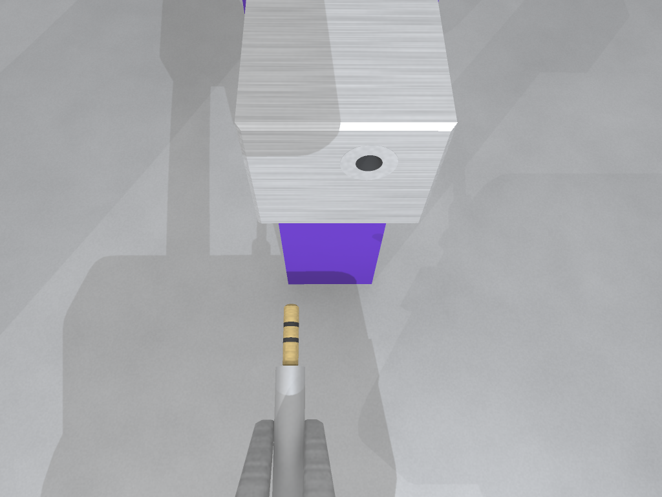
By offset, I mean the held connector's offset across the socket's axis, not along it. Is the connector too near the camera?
No
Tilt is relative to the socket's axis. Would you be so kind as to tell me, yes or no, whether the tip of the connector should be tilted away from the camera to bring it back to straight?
Yes
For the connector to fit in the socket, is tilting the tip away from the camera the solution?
Yes
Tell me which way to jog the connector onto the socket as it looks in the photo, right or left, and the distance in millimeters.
Right, 13 millimeters
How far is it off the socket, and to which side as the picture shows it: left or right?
13 mm to the left
